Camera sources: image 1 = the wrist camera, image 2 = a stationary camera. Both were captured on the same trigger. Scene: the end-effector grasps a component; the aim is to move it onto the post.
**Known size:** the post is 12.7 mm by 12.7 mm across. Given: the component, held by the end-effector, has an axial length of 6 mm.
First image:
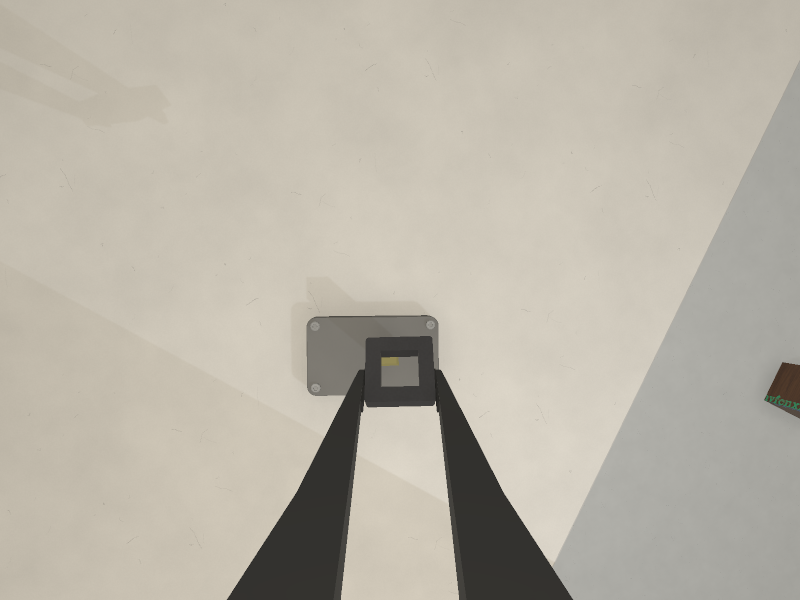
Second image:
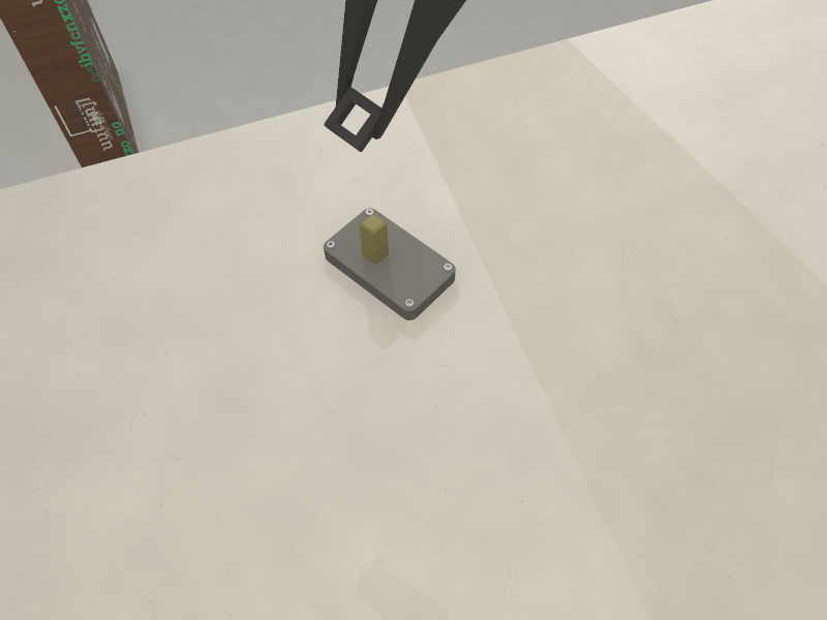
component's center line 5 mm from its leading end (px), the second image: (354,118)
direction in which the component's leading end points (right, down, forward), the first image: [0.02, 0.50, 0.87]

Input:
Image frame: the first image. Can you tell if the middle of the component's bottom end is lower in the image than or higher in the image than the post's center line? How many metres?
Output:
higher, 0.0048 m

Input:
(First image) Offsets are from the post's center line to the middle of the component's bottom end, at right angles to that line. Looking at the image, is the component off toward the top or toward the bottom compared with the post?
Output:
It's off toward the top of the image.
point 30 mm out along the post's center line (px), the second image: (370,190)
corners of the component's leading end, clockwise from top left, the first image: (367,344), (431,343), (435,406), (365,407)
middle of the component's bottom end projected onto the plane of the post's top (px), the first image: (387,346)
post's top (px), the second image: (372,222)
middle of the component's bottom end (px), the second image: (357,121)
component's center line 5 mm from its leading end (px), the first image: (399,369)
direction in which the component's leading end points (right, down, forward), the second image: [0.29, 0.09, 0.95]
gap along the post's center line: 0.0886 m
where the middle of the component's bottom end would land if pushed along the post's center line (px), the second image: (367,226)
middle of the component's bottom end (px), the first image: (399,374)
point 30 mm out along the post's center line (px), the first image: (390,363)

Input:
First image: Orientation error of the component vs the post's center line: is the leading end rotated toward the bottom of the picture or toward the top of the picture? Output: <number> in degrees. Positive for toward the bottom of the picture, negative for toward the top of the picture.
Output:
+31.3

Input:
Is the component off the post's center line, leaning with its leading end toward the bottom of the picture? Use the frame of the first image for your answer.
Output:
yes
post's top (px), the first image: (387,354)
